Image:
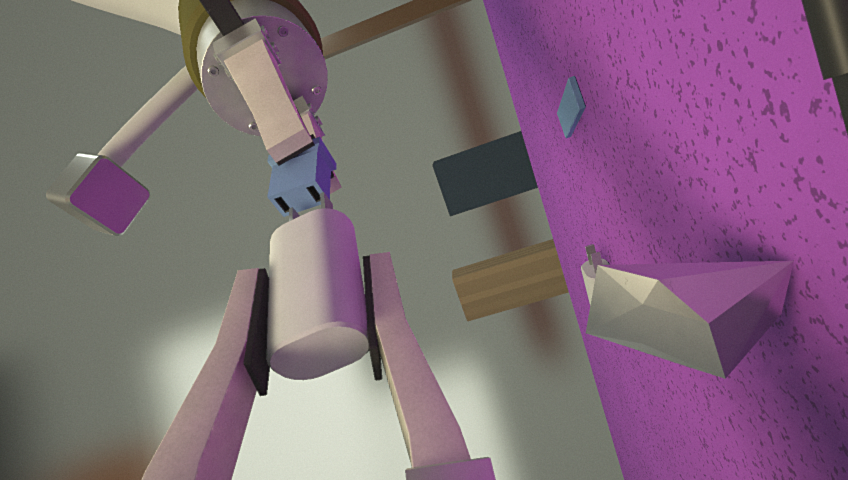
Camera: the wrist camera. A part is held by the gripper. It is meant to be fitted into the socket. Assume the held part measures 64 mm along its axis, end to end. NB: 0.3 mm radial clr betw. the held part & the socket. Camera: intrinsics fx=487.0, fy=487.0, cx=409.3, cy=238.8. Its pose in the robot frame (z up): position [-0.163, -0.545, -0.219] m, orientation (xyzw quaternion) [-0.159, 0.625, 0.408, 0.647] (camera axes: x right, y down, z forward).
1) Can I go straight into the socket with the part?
No. Tilt the part's tail end 5° left and 6° away from the camera, pivoting on its tip. Twist it 3° clockwise, as seen from its tail end. Move the part 4.4 mm left and 1.4 mm toward the camera. Then slide it straight in.
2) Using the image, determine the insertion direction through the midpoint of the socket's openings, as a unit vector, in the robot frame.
[1.00, 0.00, -0.03]
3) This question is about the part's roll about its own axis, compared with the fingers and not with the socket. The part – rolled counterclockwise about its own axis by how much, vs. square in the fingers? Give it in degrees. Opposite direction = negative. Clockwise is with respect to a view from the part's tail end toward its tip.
21
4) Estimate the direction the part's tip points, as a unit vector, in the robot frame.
[1.00, 0.04, 0.09]
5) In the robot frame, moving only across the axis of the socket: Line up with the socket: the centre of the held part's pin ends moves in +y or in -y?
-y
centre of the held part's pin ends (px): [310, 205]
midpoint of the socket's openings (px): [298, 199]
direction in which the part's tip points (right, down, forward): [-0.18, -0.67, 0.72]
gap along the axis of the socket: 1.0 mm
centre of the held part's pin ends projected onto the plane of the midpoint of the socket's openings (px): [311, 203]
